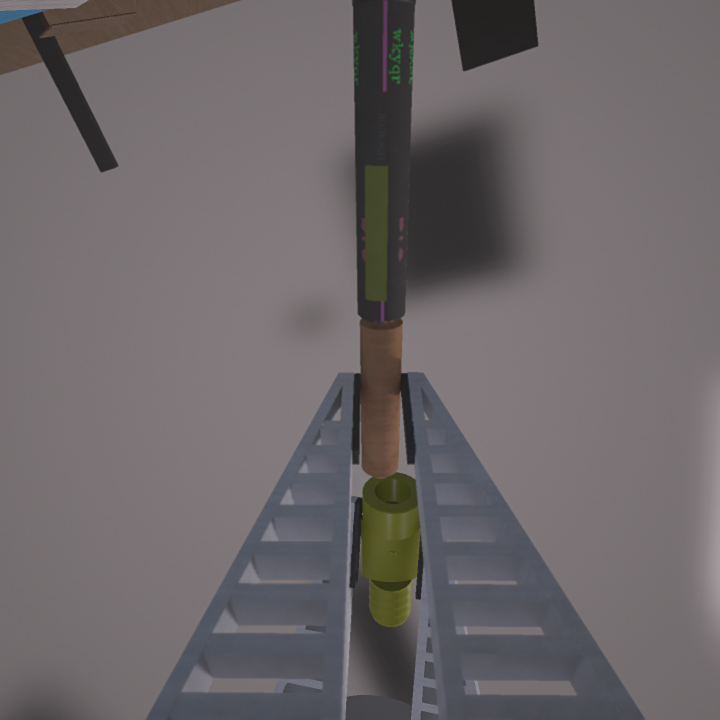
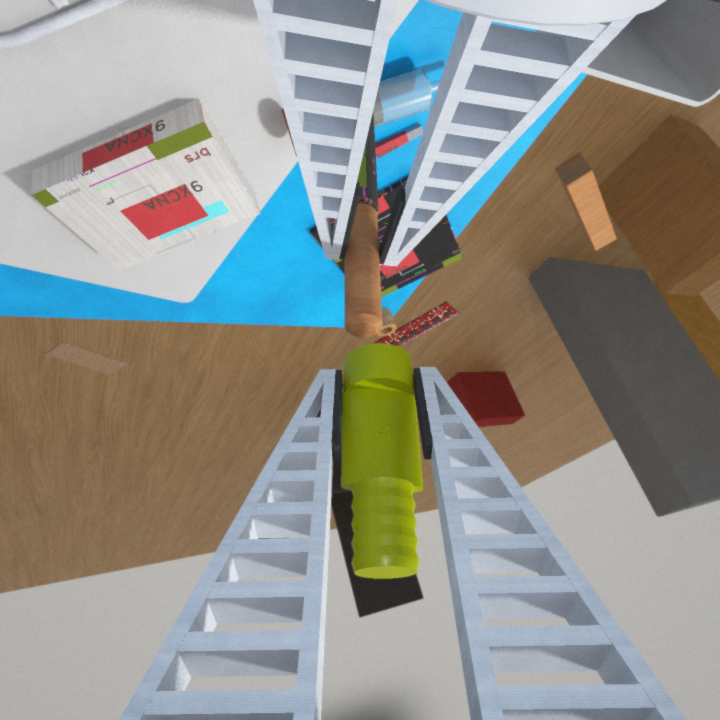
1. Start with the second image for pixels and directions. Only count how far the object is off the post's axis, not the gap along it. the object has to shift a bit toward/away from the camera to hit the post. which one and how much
toward, 2 mm

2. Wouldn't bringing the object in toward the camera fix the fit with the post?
Yes

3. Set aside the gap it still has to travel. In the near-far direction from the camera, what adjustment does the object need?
Move it nearer the camera.

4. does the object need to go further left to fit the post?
yes

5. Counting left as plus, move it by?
4 mm

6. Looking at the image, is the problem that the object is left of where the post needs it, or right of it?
It's right of it.
